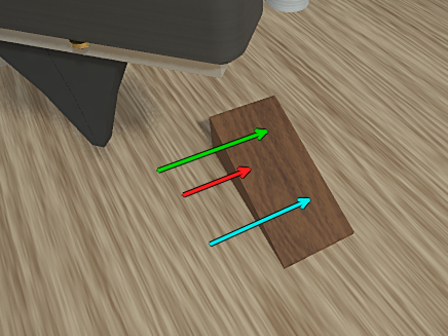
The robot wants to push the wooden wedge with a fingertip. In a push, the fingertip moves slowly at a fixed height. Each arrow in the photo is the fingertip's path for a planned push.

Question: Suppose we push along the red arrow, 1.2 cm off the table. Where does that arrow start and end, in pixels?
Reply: From (184, 194) to (248, 169)

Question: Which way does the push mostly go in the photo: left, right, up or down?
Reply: right

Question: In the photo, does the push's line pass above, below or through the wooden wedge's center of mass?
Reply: Through it

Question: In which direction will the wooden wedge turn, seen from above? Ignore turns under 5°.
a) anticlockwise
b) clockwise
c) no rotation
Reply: c
